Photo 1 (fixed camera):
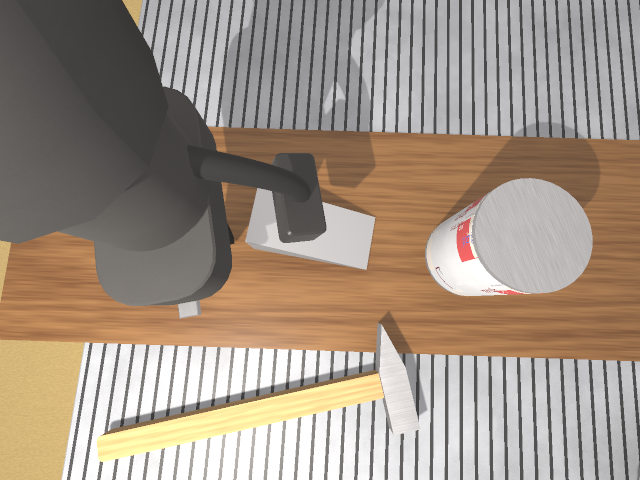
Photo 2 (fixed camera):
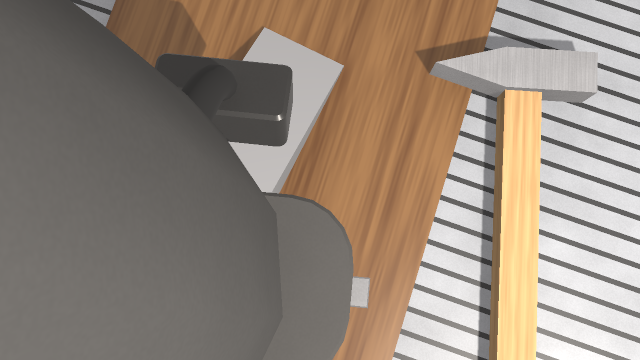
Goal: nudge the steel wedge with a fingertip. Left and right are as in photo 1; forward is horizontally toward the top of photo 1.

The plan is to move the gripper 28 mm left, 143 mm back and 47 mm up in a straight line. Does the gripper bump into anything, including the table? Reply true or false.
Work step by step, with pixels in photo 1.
Path of the gripper's tip: (226, 241) to (163, 425)
Height above the table: 5 mm to 52 mm
Nothing is in the way.
Answer: false
